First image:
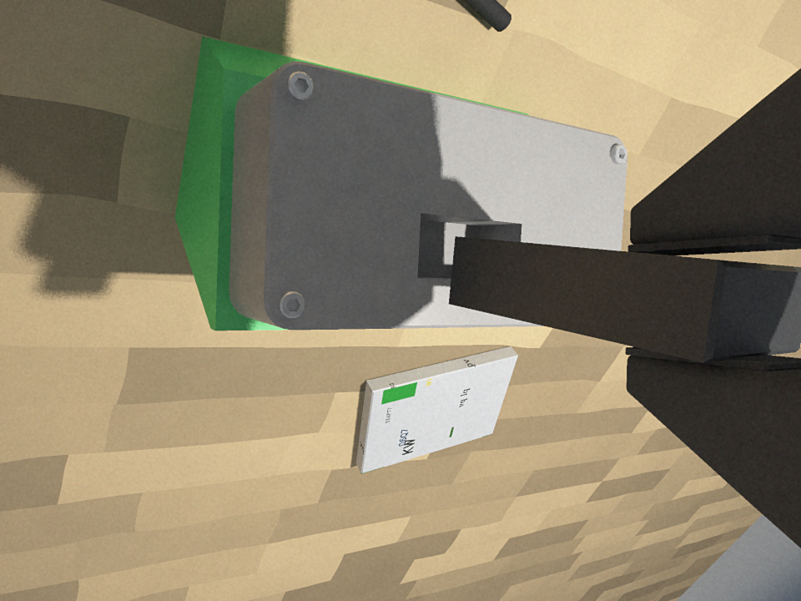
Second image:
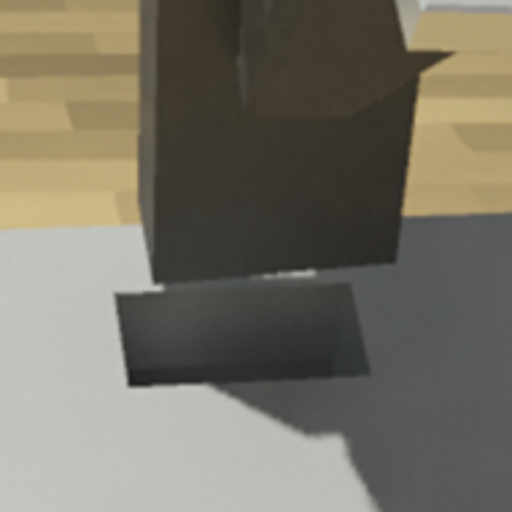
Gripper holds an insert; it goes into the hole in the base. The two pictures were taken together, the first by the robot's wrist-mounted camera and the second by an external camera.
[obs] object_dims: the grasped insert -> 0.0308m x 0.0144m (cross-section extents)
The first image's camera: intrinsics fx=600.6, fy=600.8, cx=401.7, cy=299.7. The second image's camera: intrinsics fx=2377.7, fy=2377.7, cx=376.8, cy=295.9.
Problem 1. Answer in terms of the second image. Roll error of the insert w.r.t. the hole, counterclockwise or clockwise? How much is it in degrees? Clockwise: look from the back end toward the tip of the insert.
0°

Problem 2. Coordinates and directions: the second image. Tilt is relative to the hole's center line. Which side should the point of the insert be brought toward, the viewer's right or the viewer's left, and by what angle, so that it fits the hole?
The viewer's left, 5°

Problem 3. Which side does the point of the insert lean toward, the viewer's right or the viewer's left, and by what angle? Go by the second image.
The viewer's right, 5°

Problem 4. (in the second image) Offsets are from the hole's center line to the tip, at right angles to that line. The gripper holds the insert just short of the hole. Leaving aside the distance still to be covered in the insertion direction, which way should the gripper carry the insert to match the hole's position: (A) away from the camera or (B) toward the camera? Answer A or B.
B

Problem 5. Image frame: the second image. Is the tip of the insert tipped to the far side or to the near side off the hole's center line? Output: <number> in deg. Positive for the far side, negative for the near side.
-3
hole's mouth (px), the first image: [472, 249]
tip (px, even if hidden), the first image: [500, 272]
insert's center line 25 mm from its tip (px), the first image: [592, 285]
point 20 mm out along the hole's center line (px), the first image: [529, 249]
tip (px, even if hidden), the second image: [265, 237]
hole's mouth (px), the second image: [242, 334]
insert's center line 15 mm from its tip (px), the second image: [271, 153]
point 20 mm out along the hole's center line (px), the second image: [262, 236]
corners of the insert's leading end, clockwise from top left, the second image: [144, 210], [368, 191], [387, 263], [158, 284]
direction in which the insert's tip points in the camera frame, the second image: [-0.08, 0.66, 0.74]
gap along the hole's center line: 13.4 mm
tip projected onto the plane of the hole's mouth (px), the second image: [252, 301]
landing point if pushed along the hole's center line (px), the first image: [464, 270]
